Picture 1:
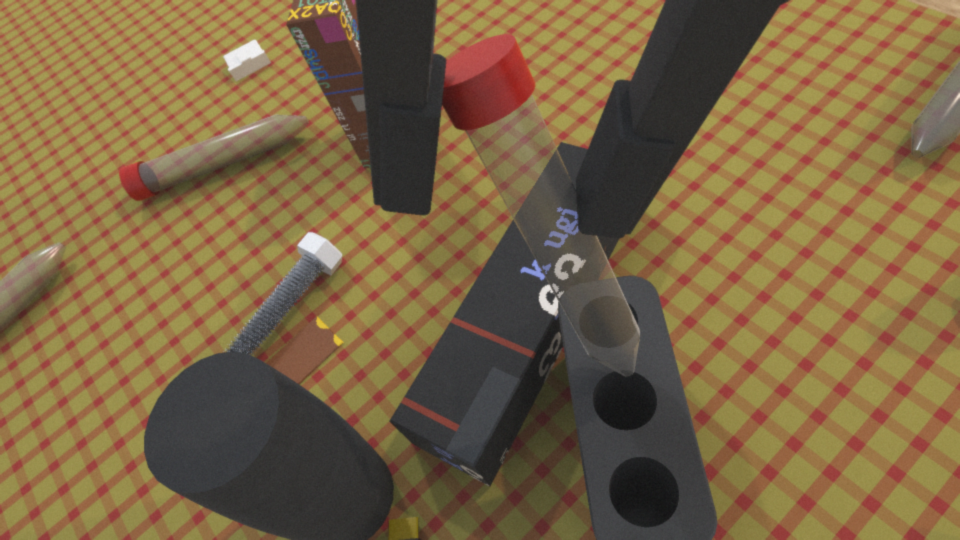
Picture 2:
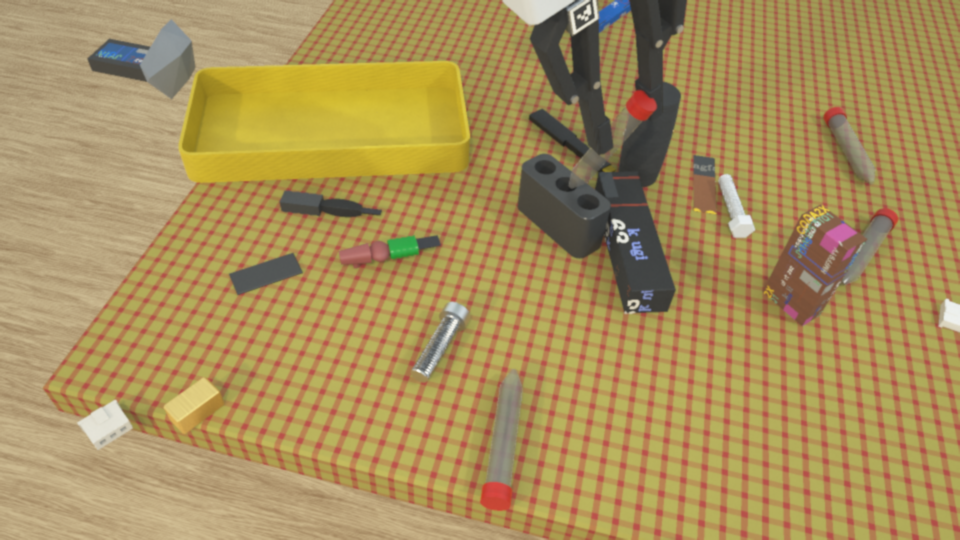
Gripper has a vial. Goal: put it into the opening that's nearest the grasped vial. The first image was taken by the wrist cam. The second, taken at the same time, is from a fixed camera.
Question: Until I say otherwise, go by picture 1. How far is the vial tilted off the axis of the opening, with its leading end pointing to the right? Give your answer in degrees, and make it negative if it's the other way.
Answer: 17
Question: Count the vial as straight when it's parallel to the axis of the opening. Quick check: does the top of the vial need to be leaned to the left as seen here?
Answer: No.
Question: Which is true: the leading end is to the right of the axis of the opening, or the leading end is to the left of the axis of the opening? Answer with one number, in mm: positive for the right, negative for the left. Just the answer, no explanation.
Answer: 0.9
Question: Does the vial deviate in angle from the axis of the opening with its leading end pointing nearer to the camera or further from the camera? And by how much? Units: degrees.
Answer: 17° nearer
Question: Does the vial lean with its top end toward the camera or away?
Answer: away
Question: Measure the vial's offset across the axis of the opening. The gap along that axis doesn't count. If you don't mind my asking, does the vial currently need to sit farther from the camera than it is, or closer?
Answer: closer
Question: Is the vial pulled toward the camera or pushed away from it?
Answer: pushed
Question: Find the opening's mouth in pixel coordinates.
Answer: [624, 399]
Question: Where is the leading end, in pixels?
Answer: [627, 370]
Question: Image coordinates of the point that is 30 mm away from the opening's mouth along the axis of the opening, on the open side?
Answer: [623, 349]
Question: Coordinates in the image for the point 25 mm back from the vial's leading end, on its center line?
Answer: [593, 302]
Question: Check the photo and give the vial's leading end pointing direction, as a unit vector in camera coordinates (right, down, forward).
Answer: [0.44, 0.71, 0.55]
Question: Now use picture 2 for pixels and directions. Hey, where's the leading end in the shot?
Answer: [570, 186]
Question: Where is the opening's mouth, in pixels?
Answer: [566, 184]
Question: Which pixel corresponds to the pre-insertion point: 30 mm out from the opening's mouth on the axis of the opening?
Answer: [572, 150]
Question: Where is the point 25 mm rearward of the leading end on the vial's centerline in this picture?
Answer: [590, 163]
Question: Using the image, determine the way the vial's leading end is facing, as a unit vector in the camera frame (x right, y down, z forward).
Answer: [-0.43, 0.51, 0.75]
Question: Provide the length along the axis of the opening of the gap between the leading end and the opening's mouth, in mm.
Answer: 3.3
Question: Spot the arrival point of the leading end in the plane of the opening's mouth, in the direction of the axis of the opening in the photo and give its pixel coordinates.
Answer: [570, 190]
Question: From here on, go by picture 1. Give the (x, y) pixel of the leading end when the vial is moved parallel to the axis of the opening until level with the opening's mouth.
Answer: [627, 375]
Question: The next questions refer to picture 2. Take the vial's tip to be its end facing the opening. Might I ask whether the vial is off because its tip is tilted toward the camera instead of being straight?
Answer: No
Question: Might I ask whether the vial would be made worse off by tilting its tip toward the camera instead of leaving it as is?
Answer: No
